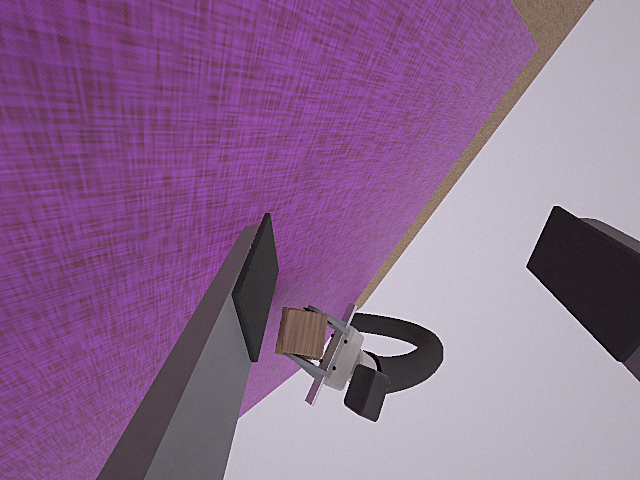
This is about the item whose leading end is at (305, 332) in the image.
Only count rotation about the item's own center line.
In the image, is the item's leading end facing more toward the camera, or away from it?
Toward
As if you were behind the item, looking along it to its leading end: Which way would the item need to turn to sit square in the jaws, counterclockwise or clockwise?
Counterclockwise
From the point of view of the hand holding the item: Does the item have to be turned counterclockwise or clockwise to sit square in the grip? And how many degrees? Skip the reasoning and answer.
19 degrees counterclockwise
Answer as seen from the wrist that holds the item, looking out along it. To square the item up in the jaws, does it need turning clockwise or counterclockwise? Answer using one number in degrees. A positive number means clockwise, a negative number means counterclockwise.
-19
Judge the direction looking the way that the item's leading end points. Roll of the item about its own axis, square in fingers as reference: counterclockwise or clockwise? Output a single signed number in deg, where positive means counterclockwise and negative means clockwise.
-19
